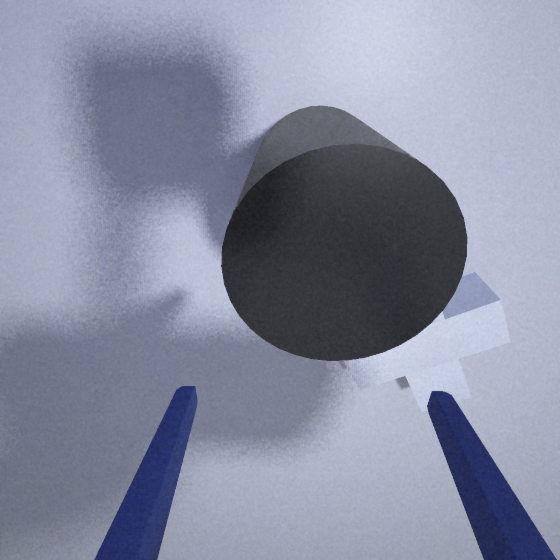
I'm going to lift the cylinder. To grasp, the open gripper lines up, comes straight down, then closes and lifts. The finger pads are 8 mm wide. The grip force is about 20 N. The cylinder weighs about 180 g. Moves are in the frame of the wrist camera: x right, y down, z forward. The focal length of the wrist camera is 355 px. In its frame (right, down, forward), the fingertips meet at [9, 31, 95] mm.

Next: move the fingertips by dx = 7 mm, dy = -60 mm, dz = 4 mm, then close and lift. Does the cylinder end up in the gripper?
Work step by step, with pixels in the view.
Open fingertips: [223, 175] and [448, 177]
Their height above the table: 57 mm
Way in: clear.
The fingers overlap it by 29 mm from their tips.
Width at the pads: 50 mm
Once gripped, the pads press on it about 20° from head-on.
Weight: about 180 g
Center of mass: [325, 207], 14 mm horizontally from the middle of where it's gripped
The pads can hold that.
Answer: Yes.

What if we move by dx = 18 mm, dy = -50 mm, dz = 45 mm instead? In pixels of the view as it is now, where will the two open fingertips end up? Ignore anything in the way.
[269, 231] and [427, 233]

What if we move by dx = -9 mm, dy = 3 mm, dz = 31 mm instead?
[192, 373] and [367, 377]
